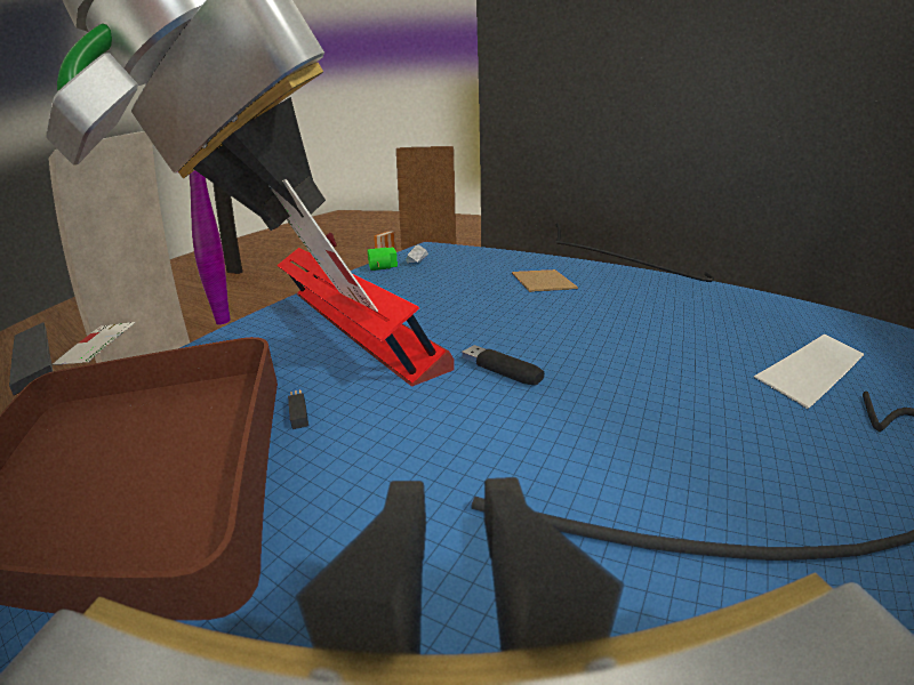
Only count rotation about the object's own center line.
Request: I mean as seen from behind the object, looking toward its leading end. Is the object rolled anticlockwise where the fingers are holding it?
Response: no
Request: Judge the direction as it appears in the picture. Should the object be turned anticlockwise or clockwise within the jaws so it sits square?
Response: anticlockwise
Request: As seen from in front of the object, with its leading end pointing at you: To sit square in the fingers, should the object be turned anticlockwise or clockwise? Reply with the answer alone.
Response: clockwise
